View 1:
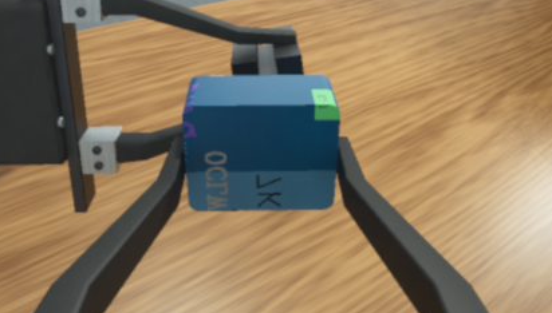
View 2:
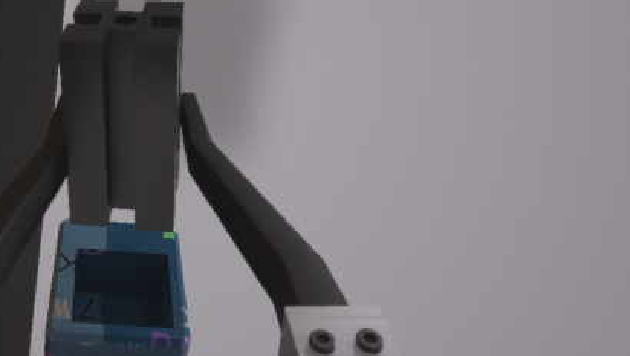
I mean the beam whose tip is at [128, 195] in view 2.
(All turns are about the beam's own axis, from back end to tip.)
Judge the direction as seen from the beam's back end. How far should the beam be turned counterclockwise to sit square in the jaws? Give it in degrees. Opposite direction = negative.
8

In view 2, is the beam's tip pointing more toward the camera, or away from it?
Away

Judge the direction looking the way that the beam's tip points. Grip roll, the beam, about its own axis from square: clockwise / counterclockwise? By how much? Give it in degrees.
Clockwise, 8°

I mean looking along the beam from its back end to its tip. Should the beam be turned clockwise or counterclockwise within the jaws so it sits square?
Counterclockwise

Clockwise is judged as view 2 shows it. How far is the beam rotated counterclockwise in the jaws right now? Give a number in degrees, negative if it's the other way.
-8
